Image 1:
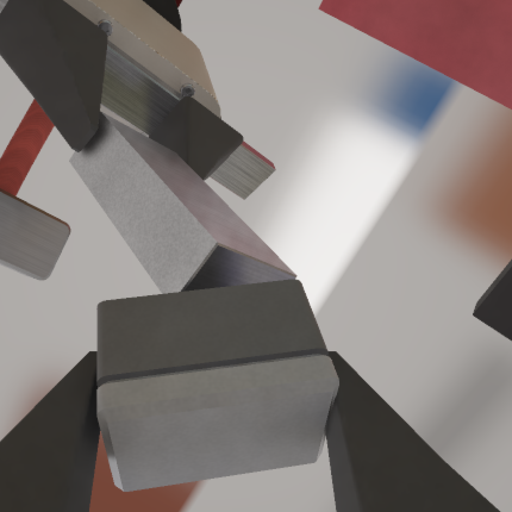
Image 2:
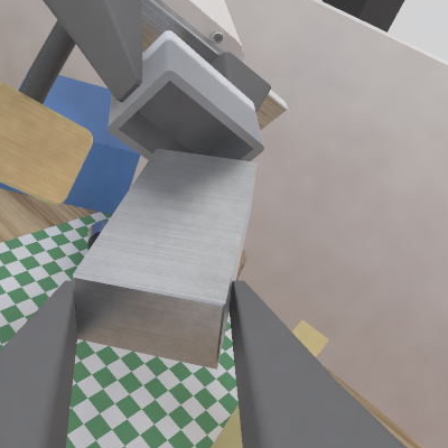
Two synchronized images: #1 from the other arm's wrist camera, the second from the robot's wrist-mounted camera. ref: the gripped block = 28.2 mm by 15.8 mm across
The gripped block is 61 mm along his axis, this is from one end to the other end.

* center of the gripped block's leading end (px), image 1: (239, 290)
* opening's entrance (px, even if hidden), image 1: (202, 335)
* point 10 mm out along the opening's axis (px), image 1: (195, 299)
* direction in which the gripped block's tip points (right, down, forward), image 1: [0.50, 0.57, -0.65]
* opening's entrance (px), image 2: (187, 139)
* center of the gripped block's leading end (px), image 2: (204, 180)
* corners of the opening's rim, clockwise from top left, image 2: (118, 129), (169, 80), (254, 149), (201, 188)
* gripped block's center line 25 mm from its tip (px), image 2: (185, 224)
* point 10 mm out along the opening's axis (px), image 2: (188, 161)
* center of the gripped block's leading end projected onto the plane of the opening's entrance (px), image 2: (202, 161)
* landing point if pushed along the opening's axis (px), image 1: (247, 320)
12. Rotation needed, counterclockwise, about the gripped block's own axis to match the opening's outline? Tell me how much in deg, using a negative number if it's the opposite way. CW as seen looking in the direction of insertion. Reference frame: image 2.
-42
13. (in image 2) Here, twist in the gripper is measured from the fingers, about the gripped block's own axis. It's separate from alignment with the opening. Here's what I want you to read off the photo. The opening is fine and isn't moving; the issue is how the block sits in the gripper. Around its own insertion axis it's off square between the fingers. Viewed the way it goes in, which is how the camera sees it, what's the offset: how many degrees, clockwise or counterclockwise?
2 degrees clockwise
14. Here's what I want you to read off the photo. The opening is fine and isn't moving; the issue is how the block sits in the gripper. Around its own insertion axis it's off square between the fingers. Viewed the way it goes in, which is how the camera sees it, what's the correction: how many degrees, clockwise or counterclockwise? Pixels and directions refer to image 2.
2 degrees counterclockwise
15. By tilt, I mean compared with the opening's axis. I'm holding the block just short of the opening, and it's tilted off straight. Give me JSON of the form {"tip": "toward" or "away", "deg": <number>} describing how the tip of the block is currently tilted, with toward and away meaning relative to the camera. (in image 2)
{"tip": "away", "deg": 17}
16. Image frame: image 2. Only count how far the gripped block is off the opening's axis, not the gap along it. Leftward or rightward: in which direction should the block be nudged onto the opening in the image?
Leftward
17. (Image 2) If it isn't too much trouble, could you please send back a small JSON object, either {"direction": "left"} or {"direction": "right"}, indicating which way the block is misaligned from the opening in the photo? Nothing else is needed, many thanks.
{"direction": "right"}
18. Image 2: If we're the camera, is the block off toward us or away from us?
away from us
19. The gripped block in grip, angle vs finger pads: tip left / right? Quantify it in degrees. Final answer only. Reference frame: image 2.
15° right
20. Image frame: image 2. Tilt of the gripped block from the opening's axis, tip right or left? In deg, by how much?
13° right
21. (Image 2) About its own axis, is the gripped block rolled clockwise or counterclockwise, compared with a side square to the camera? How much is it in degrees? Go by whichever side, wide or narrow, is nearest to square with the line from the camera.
15° counterclockwise
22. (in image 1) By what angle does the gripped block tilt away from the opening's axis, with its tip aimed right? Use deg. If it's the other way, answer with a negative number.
21
